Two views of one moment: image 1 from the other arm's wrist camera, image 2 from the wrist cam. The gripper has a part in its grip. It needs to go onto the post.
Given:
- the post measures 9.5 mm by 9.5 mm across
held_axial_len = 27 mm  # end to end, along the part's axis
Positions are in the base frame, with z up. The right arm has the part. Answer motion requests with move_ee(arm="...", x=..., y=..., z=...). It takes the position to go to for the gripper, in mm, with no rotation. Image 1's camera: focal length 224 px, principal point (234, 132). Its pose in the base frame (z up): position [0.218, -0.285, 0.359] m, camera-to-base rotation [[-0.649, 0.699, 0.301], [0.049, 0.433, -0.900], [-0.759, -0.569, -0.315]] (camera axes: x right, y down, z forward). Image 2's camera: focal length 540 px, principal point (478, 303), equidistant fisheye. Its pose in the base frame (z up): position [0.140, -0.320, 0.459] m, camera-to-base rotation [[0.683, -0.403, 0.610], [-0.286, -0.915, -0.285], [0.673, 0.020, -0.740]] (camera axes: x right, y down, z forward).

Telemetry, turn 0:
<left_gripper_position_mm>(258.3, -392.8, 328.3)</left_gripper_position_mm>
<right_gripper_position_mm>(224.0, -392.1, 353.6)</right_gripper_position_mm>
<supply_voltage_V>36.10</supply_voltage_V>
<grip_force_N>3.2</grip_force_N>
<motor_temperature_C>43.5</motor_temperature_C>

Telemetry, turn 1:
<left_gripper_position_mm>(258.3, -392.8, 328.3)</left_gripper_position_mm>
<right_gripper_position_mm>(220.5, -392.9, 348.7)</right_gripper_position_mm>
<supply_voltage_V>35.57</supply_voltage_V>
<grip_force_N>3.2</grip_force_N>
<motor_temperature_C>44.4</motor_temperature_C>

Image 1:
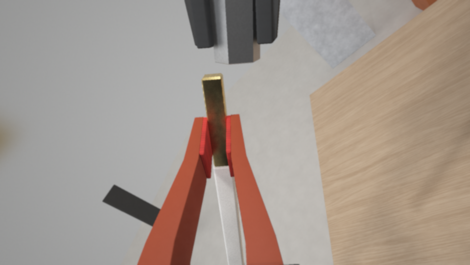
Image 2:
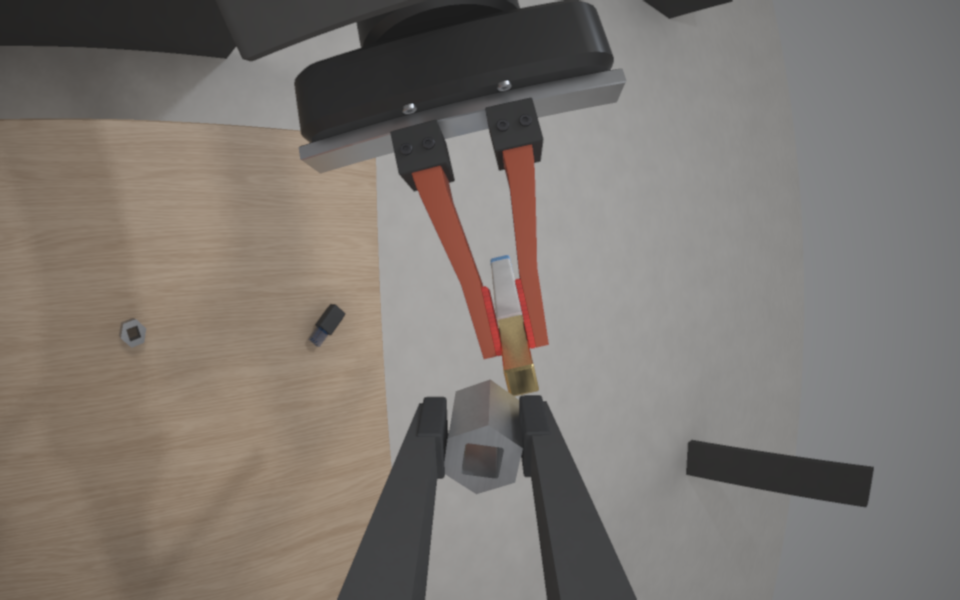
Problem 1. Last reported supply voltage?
35.57 V
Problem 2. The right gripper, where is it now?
(220.5, -392.9, 348.7)
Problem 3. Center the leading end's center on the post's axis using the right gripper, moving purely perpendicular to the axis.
move_ee(arm="right", x=229.6, y=-389.1, z=357.6)
